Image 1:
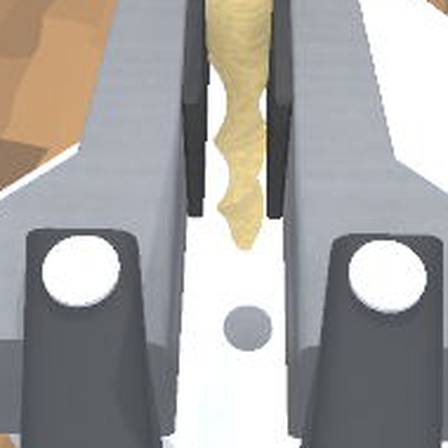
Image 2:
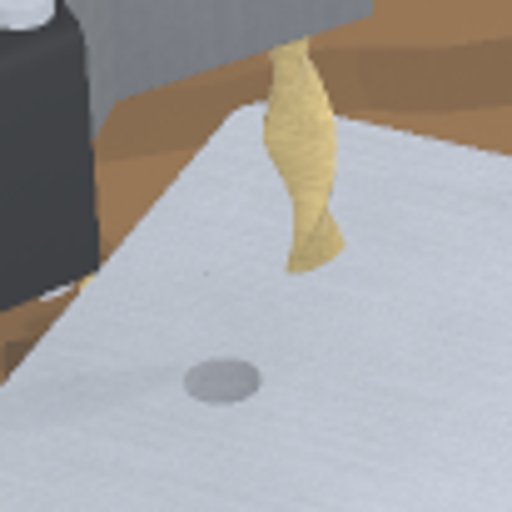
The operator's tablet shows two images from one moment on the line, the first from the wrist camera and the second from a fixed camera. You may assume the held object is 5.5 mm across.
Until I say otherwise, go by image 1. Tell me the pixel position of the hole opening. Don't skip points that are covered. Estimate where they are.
[248, 327]
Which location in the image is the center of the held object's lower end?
[240, 230]
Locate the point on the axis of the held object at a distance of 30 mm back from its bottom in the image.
[239, 80]
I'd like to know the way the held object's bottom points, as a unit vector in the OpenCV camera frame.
[0.01, 0.57, 0.82]
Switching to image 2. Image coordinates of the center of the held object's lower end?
[315, 257]
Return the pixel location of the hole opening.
[222, 381]
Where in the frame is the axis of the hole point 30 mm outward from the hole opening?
[202, 44]
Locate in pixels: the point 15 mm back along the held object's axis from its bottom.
[293, 91]
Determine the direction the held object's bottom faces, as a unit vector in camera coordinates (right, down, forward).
[0.12, 0.85, 0.52]
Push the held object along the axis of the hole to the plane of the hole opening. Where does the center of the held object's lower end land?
[319, 343]
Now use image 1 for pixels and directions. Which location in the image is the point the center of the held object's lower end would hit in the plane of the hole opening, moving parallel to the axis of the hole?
[239, 263]
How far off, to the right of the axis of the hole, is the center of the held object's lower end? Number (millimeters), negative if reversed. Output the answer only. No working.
-1.3
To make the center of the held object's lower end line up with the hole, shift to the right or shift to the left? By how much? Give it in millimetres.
Right, 1.3 mm
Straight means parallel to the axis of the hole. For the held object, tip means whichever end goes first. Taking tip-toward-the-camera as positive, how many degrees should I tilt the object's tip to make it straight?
3.8 degrees
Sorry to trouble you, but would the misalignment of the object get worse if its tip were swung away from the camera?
Yes
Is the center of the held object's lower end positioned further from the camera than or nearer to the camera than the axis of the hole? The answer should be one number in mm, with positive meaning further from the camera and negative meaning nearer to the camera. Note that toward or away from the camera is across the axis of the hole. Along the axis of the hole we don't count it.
8.5
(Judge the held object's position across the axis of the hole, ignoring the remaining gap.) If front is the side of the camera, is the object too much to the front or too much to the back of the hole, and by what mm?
Too much to the back, 8.5 mm.
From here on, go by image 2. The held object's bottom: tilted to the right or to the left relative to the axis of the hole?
Right
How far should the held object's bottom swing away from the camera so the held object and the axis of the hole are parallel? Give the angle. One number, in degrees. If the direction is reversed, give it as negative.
-0.5
